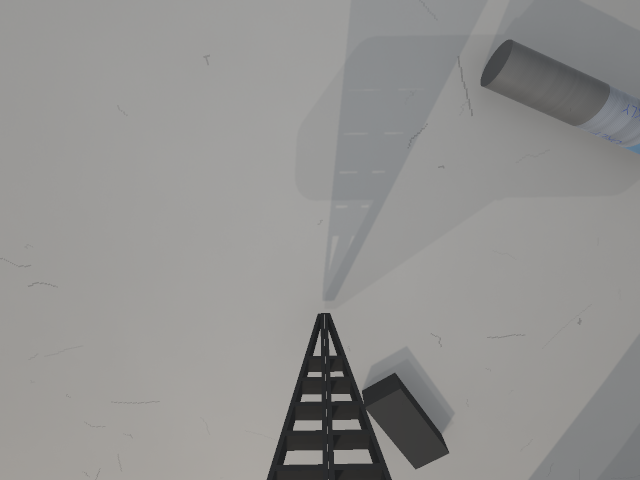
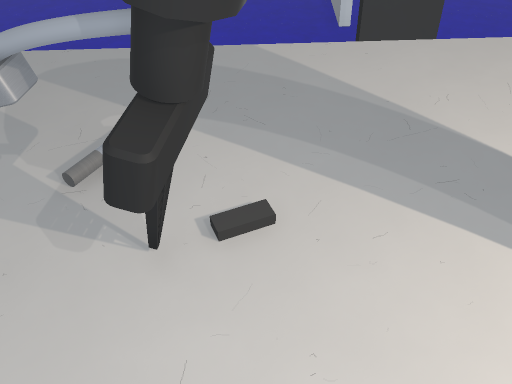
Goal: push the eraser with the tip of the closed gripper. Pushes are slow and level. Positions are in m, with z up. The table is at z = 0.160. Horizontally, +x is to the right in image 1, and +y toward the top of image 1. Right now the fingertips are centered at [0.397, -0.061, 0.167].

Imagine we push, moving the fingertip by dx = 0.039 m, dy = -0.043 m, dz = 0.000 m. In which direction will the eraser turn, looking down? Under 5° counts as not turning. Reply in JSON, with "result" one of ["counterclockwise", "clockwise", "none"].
{"result": "clockwise"}

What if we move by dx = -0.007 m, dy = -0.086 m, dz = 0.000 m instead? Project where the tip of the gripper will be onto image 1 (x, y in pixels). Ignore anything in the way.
[311, 454]

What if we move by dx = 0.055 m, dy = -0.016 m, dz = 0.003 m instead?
[438, 350]

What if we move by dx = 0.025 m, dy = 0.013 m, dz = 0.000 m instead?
[378, 293]

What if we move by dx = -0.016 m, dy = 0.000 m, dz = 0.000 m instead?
[289, 319]

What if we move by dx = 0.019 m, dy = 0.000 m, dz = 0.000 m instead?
[364, 318]

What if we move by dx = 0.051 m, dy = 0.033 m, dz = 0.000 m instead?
[439, 253]
